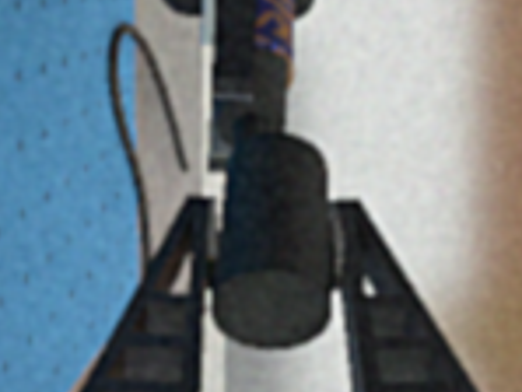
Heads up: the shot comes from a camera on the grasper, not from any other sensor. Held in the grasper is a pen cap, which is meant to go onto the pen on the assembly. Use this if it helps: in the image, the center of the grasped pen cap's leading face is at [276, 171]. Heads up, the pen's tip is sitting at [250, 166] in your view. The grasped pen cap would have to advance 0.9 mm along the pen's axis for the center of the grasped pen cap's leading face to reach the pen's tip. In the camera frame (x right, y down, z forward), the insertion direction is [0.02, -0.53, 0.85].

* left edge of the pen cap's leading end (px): [225, 169]
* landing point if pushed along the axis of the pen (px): [276, 167]

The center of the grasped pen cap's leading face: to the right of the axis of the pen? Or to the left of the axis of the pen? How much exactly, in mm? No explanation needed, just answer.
5 mm right

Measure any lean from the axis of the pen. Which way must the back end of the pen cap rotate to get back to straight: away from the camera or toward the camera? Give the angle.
Away from the camera, 5°

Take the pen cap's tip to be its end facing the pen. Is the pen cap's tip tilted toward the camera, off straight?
No.

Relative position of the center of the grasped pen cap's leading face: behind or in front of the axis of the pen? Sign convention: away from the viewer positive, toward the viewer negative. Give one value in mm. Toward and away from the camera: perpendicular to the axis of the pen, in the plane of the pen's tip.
0
